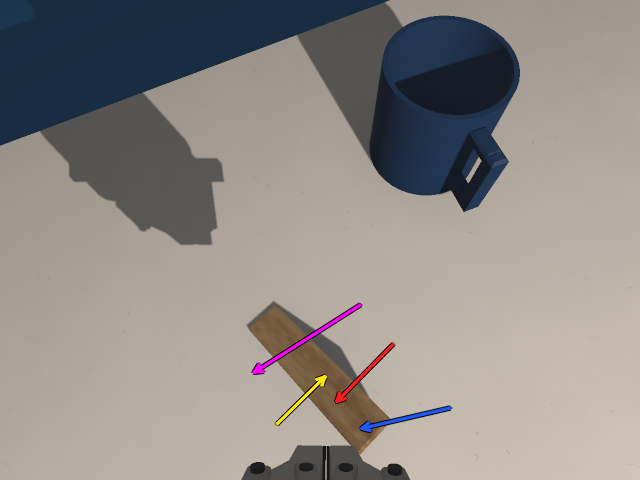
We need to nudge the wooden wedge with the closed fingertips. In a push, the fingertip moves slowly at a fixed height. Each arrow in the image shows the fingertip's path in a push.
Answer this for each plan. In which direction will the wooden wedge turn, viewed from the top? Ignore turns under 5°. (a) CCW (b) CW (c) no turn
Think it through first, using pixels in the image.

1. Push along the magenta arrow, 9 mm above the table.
Center of mass: (329, 389)
Path: (360, 305) to (254, 372)
Looking along the push, its line passes 35 mm right of the center of mass.
Pushing on the right turns it counterclockwise.
Answer: a
